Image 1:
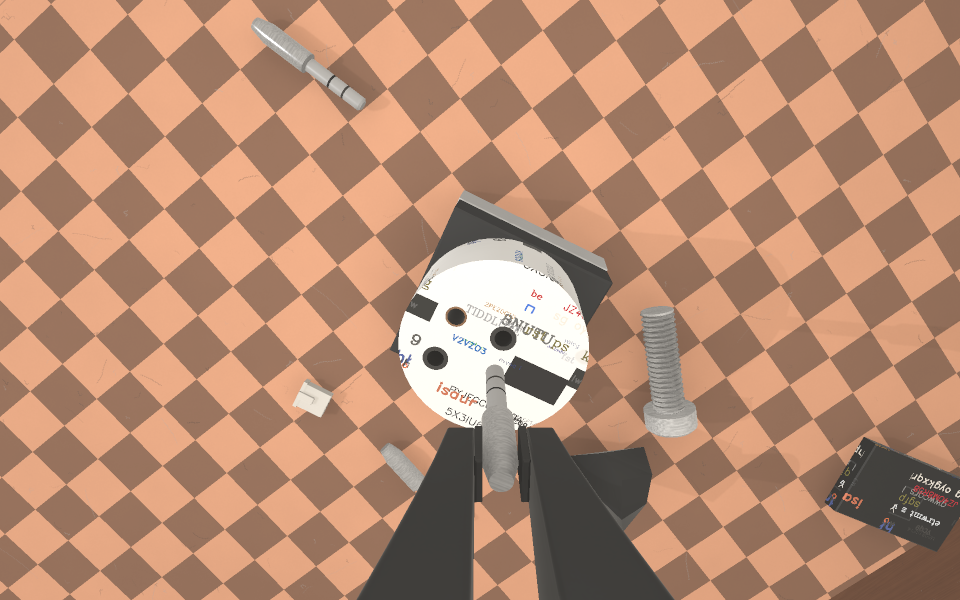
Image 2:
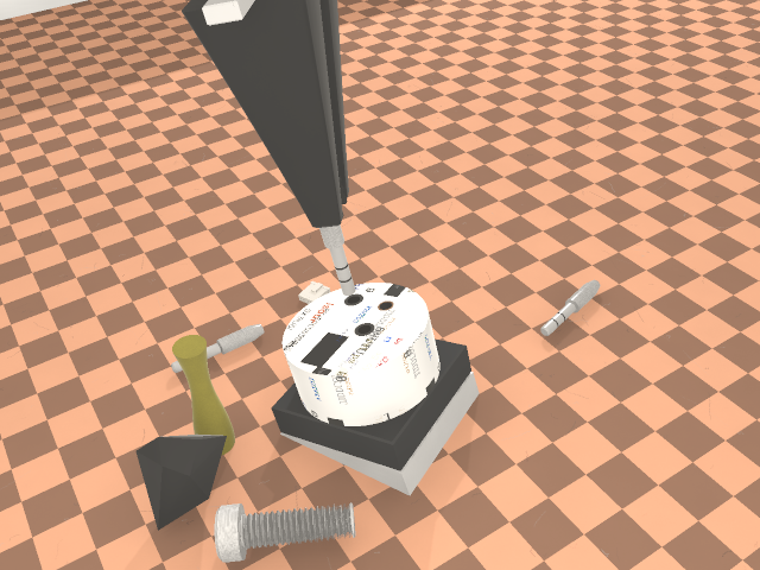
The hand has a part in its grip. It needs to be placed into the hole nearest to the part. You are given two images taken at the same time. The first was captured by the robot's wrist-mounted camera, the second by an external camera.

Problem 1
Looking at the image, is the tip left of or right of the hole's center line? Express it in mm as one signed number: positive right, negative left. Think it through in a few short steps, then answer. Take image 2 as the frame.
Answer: Tip at (349, 292), hole at (364, 329)
Gap along the axis ≈ 21.0 mm
Pushed straight in, it lands at (359, 327)
Its miss has a component of 4.1 px left
Scale that way ≈ 2.02 px/mm
Offset = 4.1 / 2.02 = 2.0 mm
=> -2.0
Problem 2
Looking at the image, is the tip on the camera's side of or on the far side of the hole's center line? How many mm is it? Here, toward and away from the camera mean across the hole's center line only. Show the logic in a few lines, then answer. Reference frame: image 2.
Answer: Image 2: tip at (349, 292), hole at (364, 329)
Image 1: tip at (494, 371), hole at (503, 338)
Let g be the gap along the axis, d the offset away from image 2's camera, and s the offset to the right in image 2
s ≈ -2.0 mm
In image 2 it looks 18.9 mm out along the axis: 0.82 g + 0.58 d = 18.9
In image 1 it looks -2.1 mm across the axis (right is positive): -0.94 d - 0.35 s = -2.1
Solving: g = 20.9 mm, d = 3.0 mm
=> 3.0 mm to the far side
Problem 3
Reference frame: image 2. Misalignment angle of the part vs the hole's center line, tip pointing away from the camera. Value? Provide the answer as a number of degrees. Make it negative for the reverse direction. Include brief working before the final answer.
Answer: Tip at (349, 292)
30 mm back along its center line: (334, 242)
If it were straight, that would be at (334, 240)
The difference has a component of 2.5 px towards the camera
At about 1.03 px/mm, that's 2.5 / 1.03 = 2.4 mm
Its back end leans asin(2.4 / 30) = 5° that way, so its tip points away from the camera
=> 5
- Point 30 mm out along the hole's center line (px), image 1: (500, 377)
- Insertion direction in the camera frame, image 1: [0.08, -0.36, 0.93]
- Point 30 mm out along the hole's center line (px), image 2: (350, 279)
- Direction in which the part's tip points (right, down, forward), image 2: [0.20, 0.77, 0.60]
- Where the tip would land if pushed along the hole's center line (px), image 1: (497, 345)
